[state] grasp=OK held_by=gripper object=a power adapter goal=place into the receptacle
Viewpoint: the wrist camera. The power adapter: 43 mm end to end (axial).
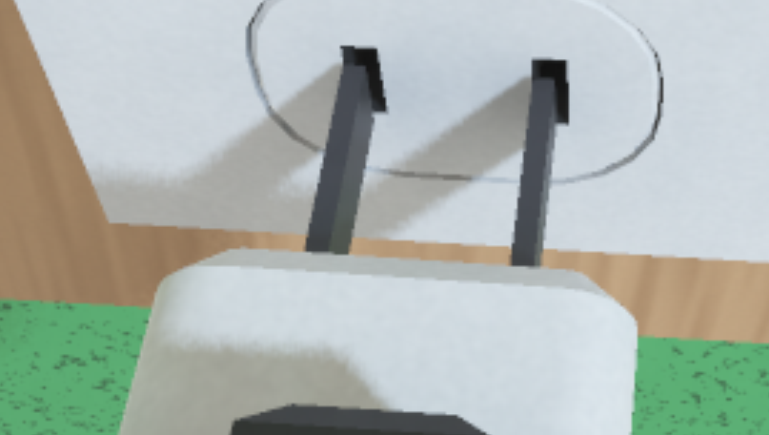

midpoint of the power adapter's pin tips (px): (452, 95)
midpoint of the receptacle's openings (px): (457, 86)
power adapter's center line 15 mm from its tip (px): (422, 284)
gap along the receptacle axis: 0.2 mm
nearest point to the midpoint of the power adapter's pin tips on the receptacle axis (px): (457, 88)
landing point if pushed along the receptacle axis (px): (453, 93)

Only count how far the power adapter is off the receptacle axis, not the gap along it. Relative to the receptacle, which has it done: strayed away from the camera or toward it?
away

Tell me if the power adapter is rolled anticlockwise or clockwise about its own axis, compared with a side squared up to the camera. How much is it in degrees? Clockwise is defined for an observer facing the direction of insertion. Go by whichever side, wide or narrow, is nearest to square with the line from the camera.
8° anticlockwise

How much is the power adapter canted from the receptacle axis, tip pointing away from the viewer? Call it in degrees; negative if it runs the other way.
-1
